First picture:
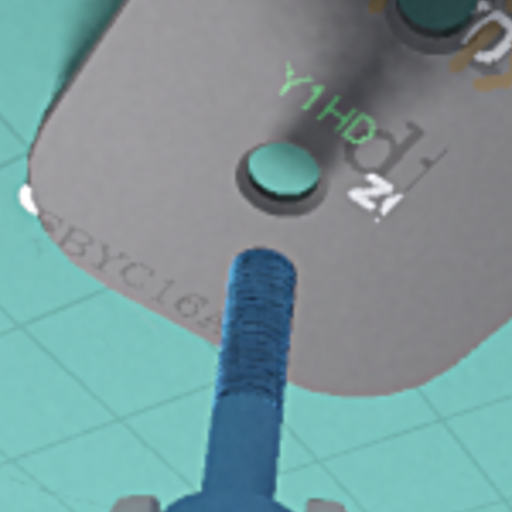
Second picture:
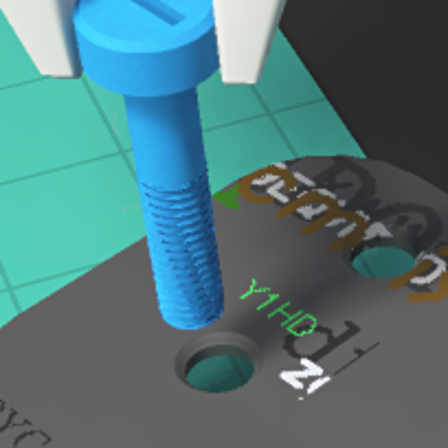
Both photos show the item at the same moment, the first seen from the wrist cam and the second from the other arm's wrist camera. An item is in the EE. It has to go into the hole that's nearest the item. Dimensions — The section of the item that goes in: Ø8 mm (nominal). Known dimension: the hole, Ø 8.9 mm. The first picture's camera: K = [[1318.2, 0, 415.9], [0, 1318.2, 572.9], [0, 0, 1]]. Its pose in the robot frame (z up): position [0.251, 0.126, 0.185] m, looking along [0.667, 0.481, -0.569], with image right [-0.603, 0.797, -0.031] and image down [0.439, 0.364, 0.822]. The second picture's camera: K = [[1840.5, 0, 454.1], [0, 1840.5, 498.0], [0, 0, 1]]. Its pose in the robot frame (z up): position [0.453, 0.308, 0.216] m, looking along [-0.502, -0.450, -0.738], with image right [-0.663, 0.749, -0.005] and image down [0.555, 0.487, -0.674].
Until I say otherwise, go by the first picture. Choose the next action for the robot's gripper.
Swing the item's tail end 2° toward the viewer, pivoting on its tip. Move the item 1 mm to the right and 4 mm toward the viewer. Then guide it straight in.
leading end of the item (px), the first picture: [263, 270]
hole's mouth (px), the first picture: [282, 180]
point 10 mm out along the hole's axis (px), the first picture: [274, 236]
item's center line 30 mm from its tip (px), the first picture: [240, 475]
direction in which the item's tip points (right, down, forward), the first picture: [0.02, -0.85, 0.53]
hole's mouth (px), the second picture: [219, 361]
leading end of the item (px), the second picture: [192, 308]
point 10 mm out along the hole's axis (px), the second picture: [210, 301]
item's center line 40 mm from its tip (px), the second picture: [150, 29]
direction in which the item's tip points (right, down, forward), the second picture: [0.00, 0.64, 0.77]
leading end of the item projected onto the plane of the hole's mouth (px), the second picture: [203, 380]
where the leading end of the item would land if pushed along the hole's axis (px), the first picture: [273, 203]
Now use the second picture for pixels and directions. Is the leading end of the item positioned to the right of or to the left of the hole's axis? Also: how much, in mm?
left, 2 mm
